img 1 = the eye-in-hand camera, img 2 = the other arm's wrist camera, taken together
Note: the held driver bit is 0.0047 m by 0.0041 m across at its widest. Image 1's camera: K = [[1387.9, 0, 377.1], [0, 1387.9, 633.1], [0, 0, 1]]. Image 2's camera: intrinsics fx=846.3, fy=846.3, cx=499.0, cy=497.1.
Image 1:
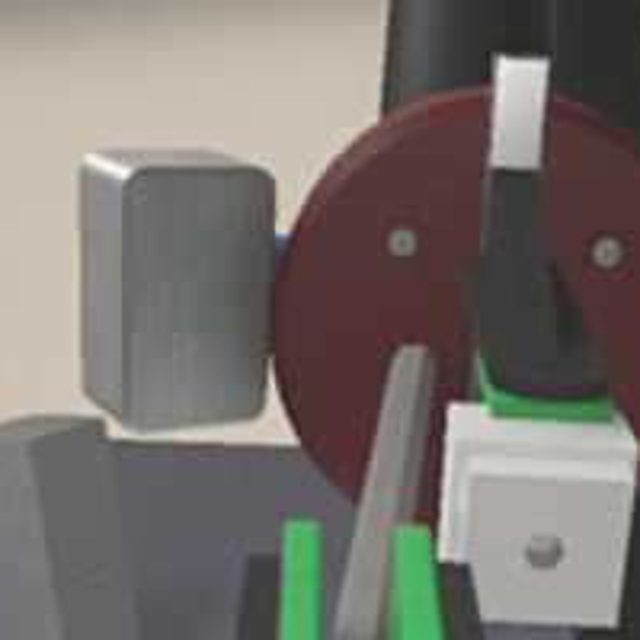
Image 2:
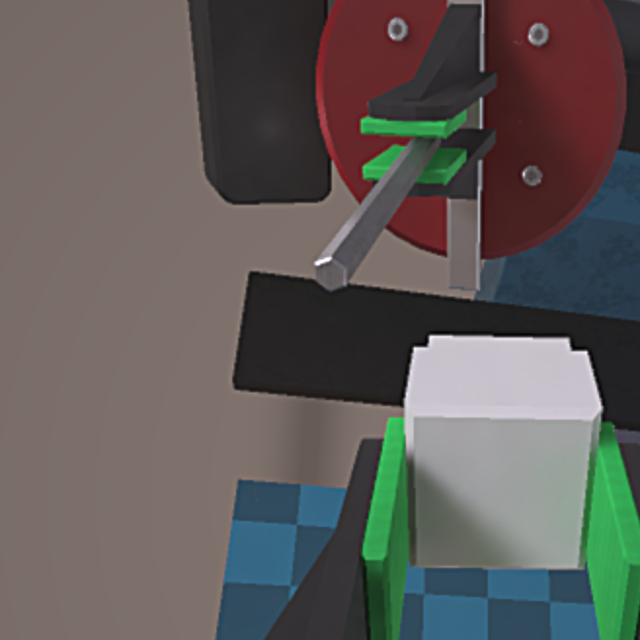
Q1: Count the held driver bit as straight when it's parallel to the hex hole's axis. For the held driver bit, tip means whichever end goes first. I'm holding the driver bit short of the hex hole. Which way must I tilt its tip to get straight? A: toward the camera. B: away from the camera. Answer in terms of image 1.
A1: B
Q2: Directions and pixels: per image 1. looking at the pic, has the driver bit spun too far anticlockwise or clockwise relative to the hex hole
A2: anticlockwise
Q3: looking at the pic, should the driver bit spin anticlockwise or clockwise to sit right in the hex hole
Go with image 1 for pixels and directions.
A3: clockwise
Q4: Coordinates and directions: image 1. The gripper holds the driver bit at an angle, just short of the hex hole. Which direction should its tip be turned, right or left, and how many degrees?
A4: Left, 6 degrees
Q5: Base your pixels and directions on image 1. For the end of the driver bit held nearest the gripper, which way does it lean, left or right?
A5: left
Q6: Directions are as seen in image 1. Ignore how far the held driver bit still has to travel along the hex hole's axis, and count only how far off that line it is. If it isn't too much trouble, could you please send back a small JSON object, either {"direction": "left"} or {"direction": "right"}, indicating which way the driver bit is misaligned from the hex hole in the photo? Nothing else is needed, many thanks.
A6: {"direction": "left"}
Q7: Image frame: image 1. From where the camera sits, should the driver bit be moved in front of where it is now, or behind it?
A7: behind
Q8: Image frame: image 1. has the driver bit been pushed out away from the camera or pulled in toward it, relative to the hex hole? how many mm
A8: pulled in toward the camera, 25.2 mm
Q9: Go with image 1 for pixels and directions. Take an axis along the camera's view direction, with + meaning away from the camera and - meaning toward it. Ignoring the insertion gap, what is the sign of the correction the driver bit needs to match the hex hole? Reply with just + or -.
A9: +
